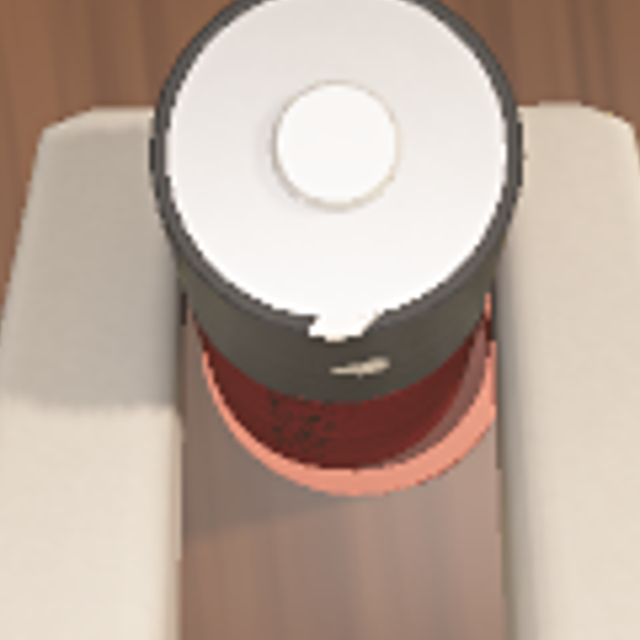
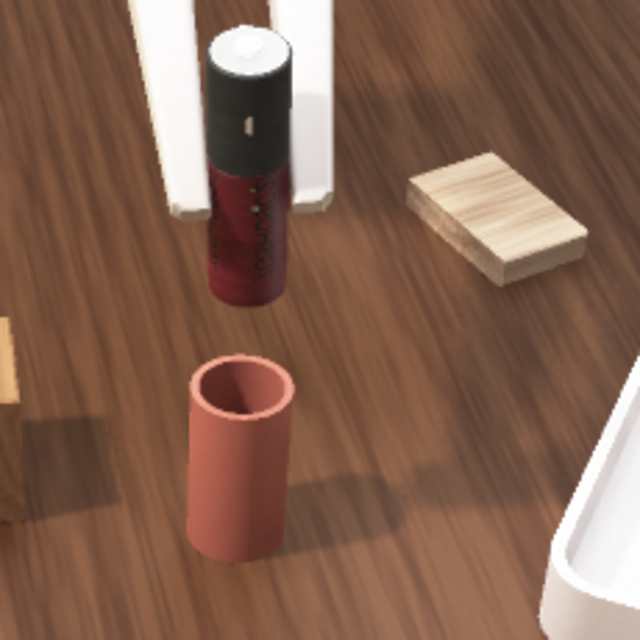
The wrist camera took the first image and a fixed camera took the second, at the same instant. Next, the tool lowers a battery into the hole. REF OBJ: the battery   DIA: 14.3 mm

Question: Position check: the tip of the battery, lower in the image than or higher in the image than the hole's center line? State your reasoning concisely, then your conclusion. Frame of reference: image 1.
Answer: Leading end at (338, 339), hole at (357, 337)
Gap along the axis ≈ 22.9 mm
Pushed straight in, it lands at (354, 356)
Its miss has a component of 18.5 px down in the image
Scale that way ≈ 16.1 px/mm
Offset = 18.5 / 16.1 = 1.1 mm
=> lower
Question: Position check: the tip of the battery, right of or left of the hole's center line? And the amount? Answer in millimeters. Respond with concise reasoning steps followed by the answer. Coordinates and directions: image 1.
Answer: Leading end at (338, 339), hole at (357, 337)
Gap along the axis ≈ 22.9 mm
Pushed straight in, it lands at (354, 356)
Its miss has a component of 3.5 px left
Scale that way ≈ 16.1 px/mm
Offset = 3.5 / 16.1 = 0.2 mm
=> left, 0.2 mm
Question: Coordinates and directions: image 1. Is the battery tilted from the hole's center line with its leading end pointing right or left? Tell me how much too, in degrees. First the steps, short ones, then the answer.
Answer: Leading end at (338, 339)
50 mm back along its center line: (336, 150)
If it were straight, that would be at (279, 280)
The difference has a component of 56.3 px right
At about 26.33 px/mm, that's 56.3 / 26.33 = 2.1 mm
Its top leans asin(2.1 / 50) = 2° that way, so its leading end points left
=> left, 2°
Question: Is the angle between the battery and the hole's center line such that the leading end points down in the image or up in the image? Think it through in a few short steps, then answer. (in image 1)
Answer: Leading end at (338, 339)
50 mm back along its center line: (336, 150)
If it were straight, that would be at (279, 280)
The difference has a component of 130.6 px up in the image
At about 26.28 px/mm, that's 130.6 / 26.28 = 5.0 mm
Its top leans asin(5.0 / 50) = 6° that way, so its leading end points down in the image
=> down
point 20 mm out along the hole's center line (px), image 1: (344, 321)
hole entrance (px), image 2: (242, 386)
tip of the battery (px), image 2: (247, 283)
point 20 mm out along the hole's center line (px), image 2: (246, 299)
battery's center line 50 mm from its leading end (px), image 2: (249, 50)
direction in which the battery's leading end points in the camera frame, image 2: [0.02, 0.62, 0.78]
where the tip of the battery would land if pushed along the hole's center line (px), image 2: (242, 383)
